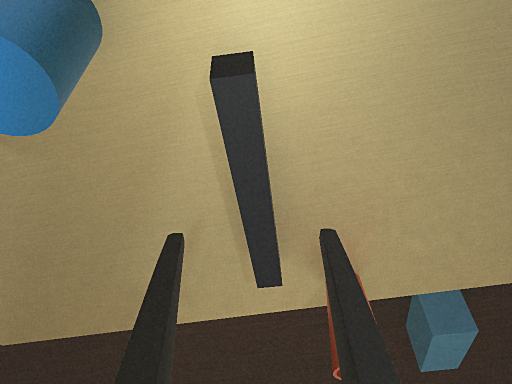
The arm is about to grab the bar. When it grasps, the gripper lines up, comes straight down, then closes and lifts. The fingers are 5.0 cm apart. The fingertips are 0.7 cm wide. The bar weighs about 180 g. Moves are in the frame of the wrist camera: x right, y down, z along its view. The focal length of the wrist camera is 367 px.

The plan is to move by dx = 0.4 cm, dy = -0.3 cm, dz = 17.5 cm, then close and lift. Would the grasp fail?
No.

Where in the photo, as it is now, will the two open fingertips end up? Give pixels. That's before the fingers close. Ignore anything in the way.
[229, 208] and [288, 207]

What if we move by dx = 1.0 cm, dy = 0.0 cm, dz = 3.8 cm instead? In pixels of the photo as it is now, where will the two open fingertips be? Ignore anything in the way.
[219, 227] and [326, 224]

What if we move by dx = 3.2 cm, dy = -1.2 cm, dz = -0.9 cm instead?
[271, 204] and [416, 200]

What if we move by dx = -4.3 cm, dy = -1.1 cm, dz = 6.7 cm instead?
[129, 201] and [220, 199]
